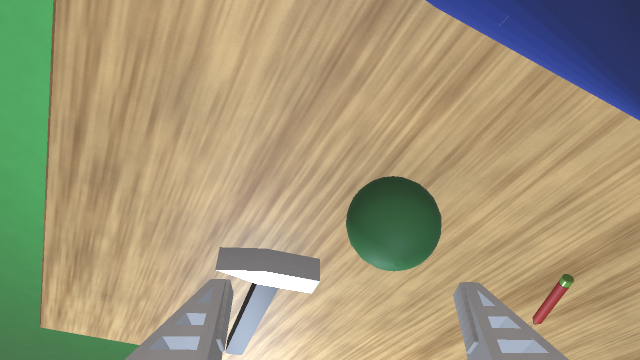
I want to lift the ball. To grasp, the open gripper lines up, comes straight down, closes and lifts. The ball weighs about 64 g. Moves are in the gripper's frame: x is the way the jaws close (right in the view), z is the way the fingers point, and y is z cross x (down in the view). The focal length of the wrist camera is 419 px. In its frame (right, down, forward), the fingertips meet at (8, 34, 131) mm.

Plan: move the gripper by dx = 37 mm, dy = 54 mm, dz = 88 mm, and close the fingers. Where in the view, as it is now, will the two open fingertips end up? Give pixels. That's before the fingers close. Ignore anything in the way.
(335, 193) and (461, 195)

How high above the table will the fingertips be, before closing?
38 mm

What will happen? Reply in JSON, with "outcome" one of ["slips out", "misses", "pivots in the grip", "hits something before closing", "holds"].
{"outcome": "misses"}
